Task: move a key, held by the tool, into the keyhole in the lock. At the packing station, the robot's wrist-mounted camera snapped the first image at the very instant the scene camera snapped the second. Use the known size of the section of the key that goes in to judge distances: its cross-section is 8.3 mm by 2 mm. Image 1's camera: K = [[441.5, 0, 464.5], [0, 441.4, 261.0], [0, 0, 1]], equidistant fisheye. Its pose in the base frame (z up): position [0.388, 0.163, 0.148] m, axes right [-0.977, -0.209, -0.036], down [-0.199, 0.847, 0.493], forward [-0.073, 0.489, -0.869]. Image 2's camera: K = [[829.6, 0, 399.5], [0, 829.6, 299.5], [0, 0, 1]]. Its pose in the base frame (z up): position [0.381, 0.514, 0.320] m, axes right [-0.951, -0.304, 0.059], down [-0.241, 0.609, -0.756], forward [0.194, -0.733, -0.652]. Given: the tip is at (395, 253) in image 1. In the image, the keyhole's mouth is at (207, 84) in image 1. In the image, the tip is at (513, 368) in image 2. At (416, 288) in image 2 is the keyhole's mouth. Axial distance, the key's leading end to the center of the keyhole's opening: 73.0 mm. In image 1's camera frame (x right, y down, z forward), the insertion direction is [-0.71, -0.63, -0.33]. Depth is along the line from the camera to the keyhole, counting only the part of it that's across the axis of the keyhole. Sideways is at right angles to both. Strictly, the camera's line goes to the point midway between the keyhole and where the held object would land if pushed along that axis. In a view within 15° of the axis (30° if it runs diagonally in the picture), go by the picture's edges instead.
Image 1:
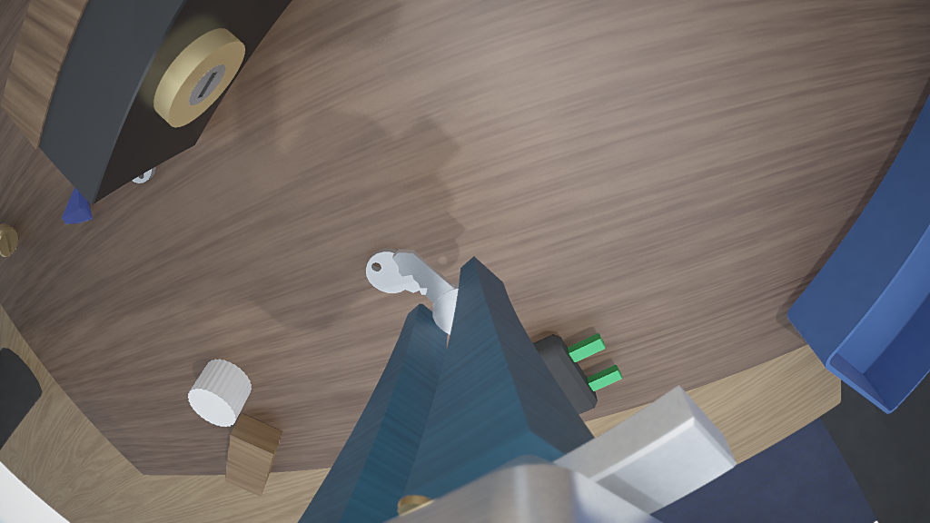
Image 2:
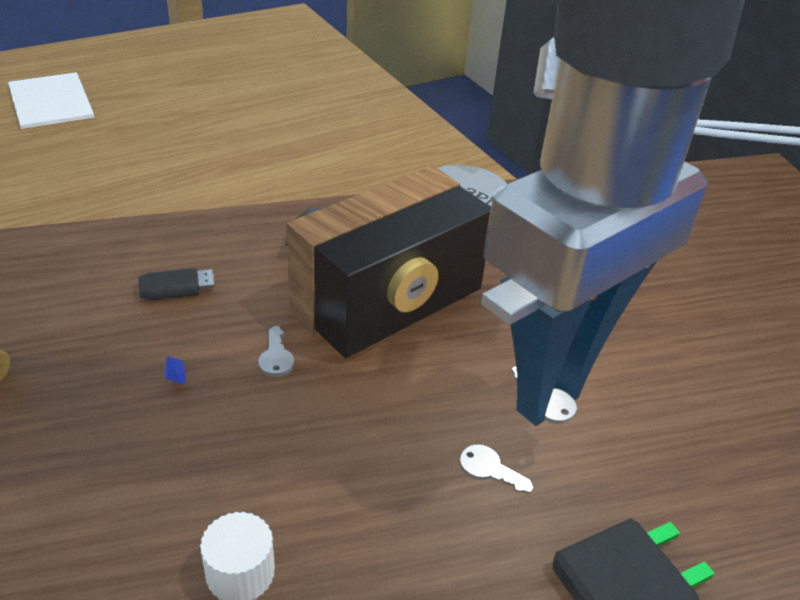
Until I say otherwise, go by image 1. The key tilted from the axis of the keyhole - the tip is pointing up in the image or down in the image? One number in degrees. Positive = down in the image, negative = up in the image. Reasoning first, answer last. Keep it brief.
Tip at (395, 253)
20 mm back along its center line: (445, 295)
If it were straight, that would be at (446, 296)
The difference has a component of 0.2 px down in the image
At about 3.35 px/mm, that's 0.2 / 3.35 = 0.1 mm
Its rear end leans asin(0.1 / 20) = 0° that way
Answer: 0
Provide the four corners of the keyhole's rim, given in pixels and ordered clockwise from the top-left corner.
(212, 72), (217, 71), (202, 96), (197, 98)
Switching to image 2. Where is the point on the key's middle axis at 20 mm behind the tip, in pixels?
(543, 395)
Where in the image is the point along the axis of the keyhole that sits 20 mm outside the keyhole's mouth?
(441, 308)
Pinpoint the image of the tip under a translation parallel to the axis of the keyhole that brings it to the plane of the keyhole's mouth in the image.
(415, 288)
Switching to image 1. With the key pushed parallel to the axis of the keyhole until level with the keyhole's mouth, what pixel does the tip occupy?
(206, 87)
